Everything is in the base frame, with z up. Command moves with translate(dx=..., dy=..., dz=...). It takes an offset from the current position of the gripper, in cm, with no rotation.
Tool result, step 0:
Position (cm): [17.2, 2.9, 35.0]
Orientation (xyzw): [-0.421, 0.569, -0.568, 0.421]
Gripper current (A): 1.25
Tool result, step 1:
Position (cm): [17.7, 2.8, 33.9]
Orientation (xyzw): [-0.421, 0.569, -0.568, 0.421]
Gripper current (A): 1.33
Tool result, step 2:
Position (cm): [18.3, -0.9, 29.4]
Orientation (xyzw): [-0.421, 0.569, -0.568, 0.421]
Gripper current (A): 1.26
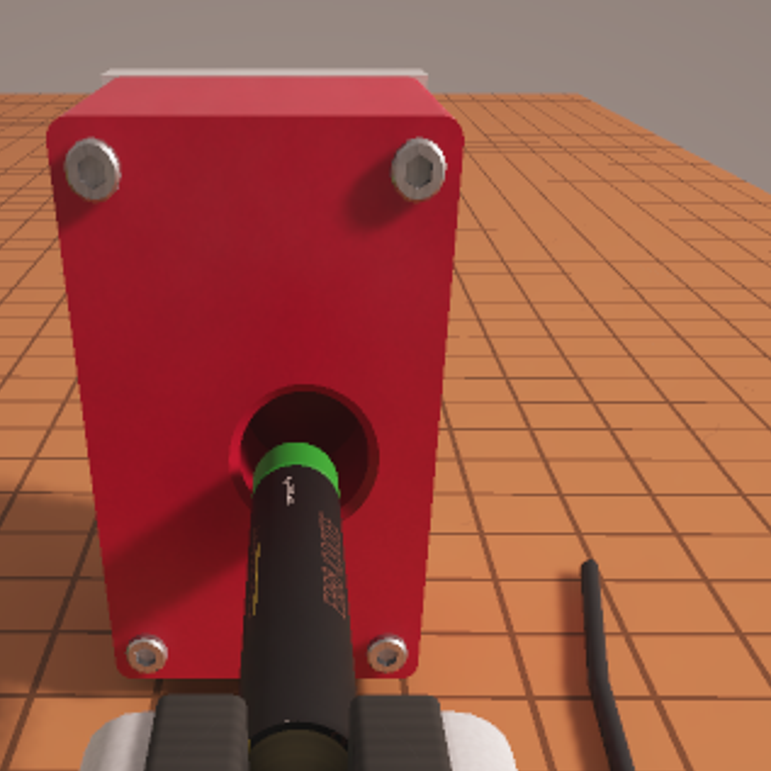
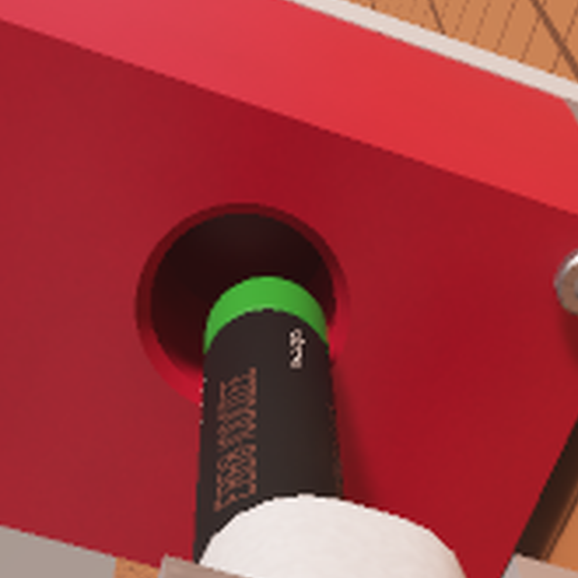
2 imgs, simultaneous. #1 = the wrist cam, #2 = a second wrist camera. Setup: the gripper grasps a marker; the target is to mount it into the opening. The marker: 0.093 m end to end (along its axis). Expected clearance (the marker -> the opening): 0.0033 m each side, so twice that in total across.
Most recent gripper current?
1.26 A

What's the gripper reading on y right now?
-0.9 cm

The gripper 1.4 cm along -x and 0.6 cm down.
translate(dx=-1.4, dy=0.0, dz=-0.6)
